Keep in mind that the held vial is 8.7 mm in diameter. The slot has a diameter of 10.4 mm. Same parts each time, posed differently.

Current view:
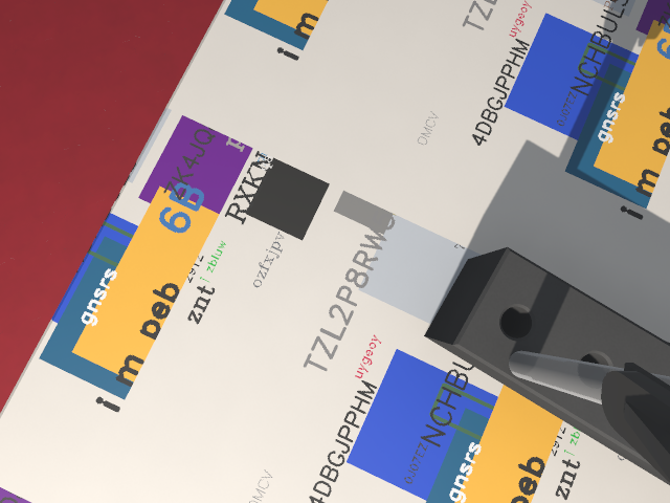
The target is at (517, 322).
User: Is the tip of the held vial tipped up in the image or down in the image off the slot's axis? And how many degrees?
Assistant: 1 degree down

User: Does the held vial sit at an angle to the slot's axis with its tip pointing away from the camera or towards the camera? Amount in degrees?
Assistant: 2 degrees away

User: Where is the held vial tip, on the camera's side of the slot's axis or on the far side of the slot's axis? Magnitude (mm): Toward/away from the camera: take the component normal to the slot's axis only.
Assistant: 3.0 mm to the far side

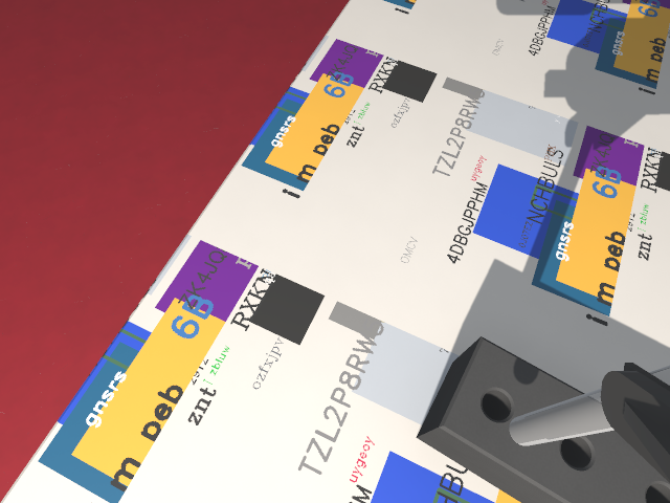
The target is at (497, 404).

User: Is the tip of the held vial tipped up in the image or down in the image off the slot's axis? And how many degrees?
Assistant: 0 degrees

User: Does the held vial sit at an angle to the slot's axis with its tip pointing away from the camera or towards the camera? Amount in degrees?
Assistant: 0 degrees

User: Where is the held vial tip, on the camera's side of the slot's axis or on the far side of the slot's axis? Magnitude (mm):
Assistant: 3.0 mm to the camera's side

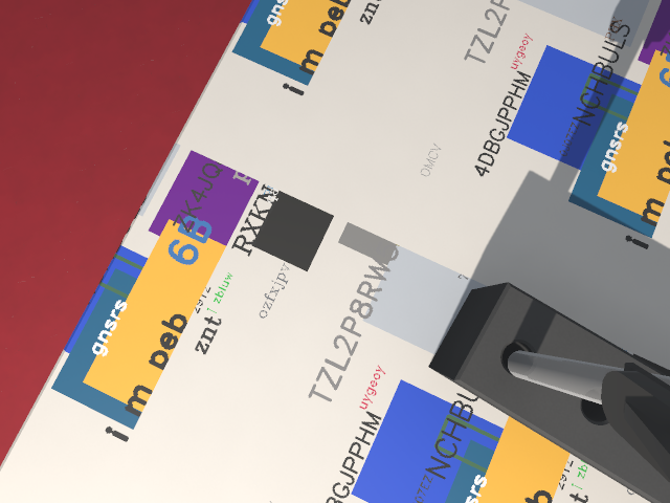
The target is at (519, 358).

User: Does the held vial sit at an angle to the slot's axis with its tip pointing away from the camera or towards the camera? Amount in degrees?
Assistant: 0 degrees

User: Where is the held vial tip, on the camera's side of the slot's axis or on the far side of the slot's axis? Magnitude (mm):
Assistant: 0.3 mm to the camera's side

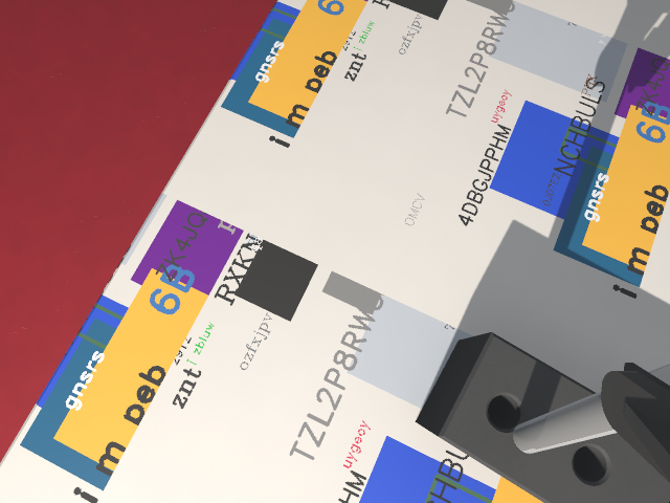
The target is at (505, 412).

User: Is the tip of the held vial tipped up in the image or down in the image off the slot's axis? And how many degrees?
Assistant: 14 degrees down

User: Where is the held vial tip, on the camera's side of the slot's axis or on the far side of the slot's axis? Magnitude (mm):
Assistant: 7.1 mm to the far side

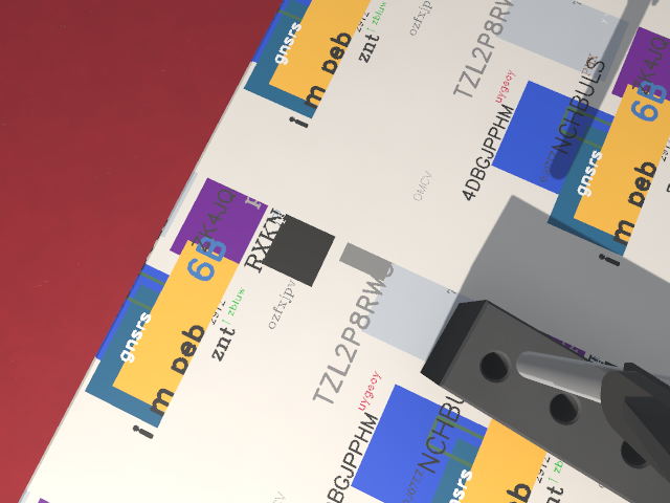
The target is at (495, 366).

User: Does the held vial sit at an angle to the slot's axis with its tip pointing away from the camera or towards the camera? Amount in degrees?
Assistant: 1 degree away

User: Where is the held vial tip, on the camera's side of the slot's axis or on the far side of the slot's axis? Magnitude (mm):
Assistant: 1.6 mm to the far side

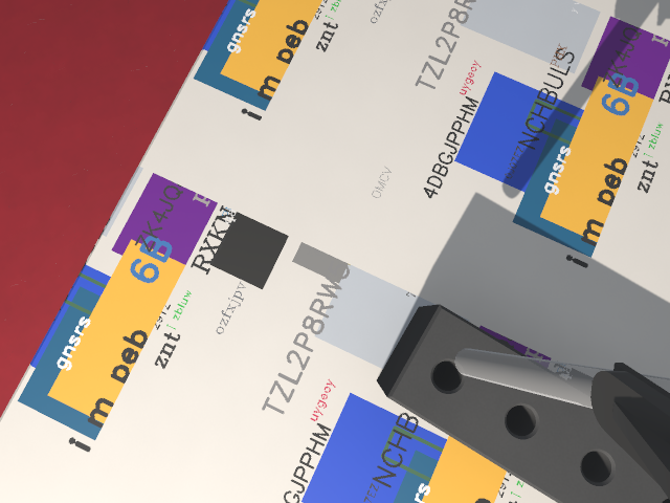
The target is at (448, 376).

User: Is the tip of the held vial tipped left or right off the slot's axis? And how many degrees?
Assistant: 15 degrees left

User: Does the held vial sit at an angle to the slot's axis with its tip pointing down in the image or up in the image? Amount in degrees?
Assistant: 1 degree up

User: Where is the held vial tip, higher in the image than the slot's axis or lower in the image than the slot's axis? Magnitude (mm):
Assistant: 6.4 mm higher

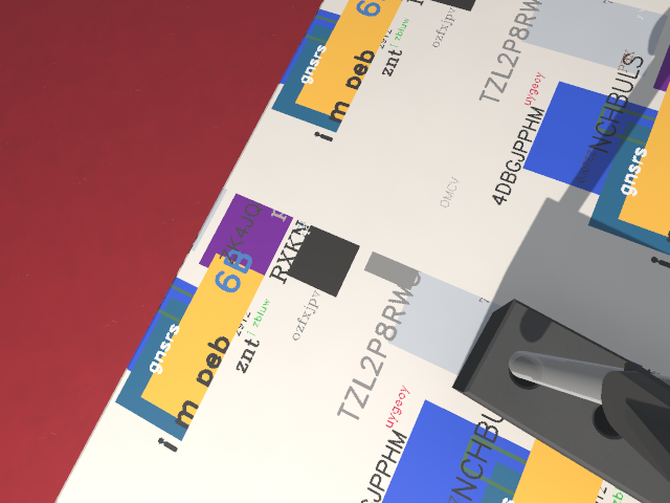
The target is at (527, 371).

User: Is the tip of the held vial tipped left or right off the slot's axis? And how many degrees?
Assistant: 8 degrees left

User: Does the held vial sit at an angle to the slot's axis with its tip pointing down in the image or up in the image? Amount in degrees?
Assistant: 6 degrees up

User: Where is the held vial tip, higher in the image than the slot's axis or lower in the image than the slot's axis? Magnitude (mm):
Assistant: 2.3 mm higher

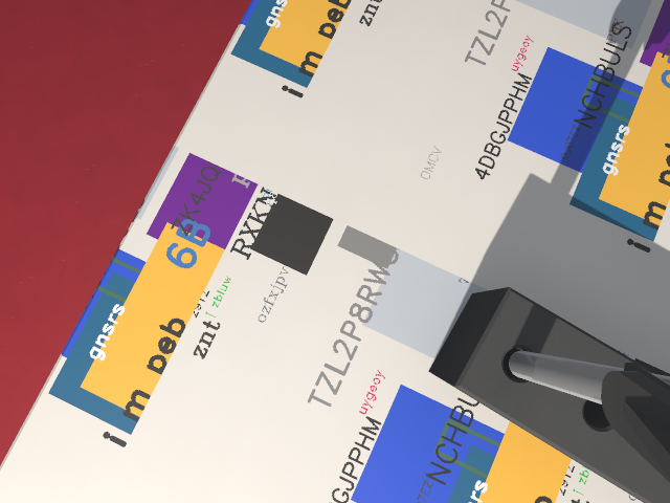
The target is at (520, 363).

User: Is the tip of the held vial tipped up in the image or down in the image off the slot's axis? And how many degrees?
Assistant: 0 degrees

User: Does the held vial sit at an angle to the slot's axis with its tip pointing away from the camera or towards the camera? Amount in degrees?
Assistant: 0 degrees

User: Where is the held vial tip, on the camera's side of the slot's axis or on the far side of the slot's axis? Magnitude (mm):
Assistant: 0.0 mm
